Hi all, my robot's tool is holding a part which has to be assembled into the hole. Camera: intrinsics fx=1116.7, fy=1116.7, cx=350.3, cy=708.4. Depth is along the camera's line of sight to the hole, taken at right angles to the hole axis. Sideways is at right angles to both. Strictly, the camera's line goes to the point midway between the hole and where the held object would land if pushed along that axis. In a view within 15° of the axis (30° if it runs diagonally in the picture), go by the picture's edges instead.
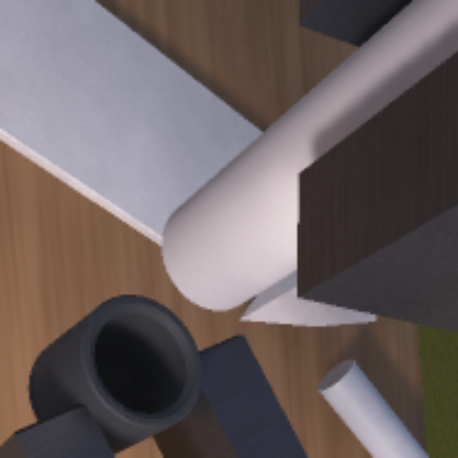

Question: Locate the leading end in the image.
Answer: [211, 256]

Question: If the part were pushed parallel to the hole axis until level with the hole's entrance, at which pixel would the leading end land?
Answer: [155, 297]

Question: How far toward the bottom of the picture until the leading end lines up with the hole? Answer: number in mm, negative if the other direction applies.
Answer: 7.1

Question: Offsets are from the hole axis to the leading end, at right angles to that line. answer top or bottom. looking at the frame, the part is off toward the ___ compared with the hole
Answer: top

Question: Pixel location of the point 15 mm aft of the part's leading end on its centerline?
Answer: [257, 221]

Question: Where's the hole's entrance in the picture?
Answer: [144, 361]

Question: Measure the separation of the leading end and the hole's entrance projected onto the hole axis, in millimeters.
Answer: 18.8 mm

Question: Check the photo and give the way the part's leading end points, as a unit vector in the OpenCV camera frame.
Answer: [-0.53, -0.03, 0.85]

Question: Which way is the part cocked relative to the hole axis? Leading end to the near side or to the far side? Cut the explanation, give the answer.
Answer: Far side

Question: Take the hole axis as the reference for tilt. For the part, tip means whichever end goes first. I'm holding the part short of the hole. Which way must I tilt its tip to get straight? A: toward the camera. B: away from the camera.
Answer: A

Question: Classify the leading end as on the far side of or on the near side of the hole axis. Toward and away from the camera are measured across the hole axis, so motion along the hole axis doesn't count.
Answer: Far side

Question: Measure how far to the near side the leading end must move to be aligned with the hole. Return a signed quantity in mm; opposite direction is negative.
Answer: 8.6

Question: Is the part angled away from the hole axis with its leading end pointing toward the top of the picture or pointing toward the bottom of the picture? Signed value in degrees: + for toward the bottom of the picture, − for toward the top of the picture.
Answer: 0.0

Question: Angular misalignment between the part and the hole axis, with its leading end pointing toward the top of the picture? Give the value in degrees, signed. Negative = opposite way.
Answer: 0.0

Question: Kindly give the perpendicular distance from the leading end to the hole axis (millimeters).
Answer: 11.2 mm
